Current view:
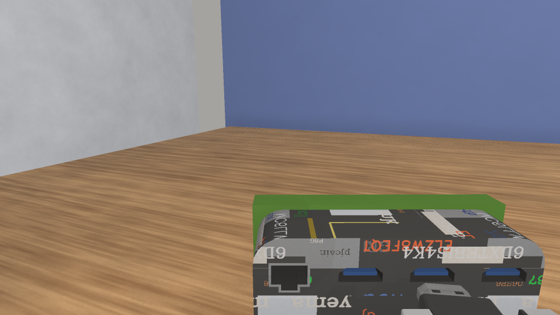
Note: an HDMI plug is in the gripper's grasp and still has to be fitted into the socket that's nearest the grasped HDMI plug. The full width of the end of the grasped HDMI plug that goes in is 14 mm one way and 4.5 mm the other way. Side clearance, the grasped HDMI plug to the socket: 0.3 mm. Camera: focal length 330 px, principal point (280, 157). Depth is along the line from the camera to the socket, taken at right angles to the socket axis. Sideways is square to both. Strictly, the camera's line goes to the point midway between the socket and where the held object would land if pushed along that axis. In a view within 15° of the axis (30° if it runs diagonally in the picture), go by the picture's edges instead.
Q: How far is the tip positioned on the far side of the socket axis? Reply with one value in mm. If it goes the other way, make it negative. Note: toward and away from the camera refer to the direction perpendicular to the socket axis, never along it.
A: -3
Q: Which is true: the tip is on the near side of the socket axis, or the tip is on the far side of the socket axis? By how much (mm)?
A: 3 mm to the near side
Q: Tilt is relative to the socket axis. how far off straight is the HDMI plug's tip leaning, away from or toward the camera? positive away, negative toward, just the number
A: +6°
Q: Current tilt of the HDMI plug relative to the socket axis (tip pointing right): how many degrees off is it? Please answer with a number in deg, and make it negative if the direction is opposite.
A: 4
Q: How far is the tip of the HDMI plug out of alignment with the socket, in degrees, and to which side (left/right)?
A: 4 degrees, right
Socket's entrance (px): (432, 274)
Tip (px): (441, 290)
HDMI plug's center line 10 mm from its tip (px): (454, 312)
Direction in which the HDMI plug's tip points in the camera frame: [0.14, -0.18, 0.97]
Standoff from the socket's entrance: 12 mm
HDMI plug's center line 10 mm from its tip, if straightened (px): (459, 313)
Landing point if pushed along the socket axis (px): (425, 269)
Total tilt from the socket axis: 8°
